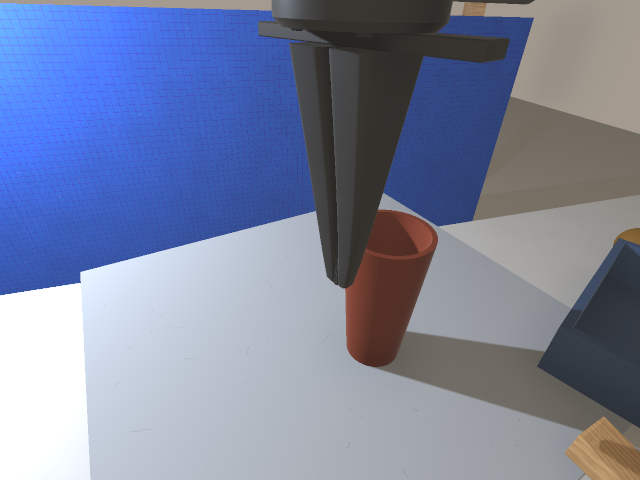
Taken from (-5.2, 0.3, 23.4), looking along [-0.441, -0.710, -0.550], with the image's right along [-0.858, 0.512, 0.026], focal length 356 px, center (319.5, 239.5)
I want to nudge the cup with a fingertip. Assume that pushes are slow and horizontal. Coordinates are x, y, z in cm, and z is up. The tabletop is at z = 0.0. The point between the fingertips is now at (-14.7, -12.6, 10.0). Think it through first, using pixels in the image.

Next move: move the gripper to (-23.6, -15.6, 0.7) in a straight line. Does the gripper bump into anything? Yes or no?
Path of the gripper's tip: (339, 282) to (398, 311)
Height above the table: 10.0 cm to 0.7 cm
After 2.2 cm, a finger hits the cup at (367, 252).
Answer: Yes
